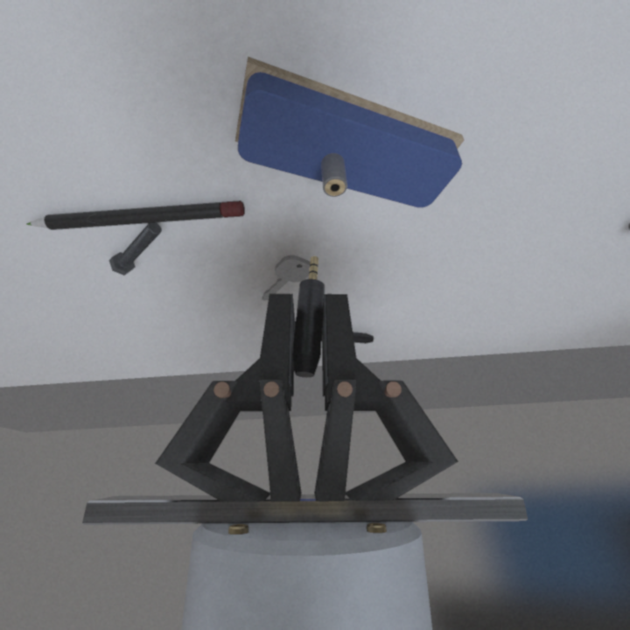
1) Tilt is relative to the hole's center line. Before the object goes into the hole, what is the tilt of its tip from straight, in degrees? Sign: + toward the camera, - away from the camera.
+2°
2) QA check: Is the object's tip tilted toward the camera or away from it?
The tip is tilted 2° toward the camera.
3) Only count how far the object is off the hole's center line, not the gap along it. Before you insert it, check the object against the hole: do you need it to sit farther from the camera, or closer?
Closer
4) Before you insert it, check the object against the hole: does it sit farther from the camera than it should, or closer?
Farther
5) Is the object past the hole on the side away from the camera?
Yes
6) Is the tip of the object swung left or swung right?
It's swung right.
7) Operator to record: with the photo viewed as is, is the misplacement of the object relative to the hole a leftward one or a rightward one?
Leftward
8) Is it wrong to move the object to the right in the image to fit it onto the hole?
No
